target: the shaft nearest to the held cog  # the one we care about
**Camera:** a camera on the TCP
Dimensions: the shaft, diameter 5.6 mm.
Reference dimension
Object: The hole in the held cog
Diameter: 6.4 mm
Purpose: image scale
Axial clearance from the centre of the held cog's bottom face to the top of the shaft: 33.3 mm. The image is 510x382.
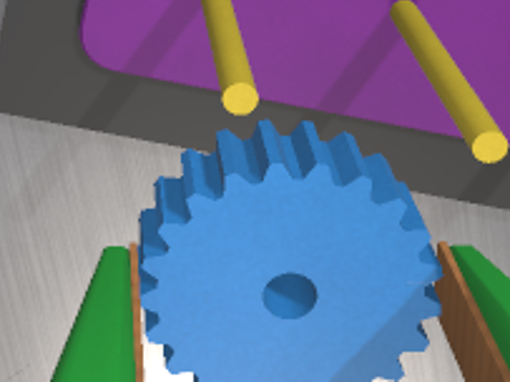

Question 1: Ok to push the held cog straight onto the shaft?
Yes. It's lined up and straight, so slide it straight on.
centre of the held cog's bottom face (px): (277, 245)
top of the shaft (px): (240, 99)
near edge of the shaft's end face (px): (236, 83)
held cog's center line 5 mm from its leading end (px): (284, 274)
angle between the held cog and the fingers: 0°
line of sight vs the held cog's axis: 39°
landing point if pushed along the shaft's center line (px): (240, 99)
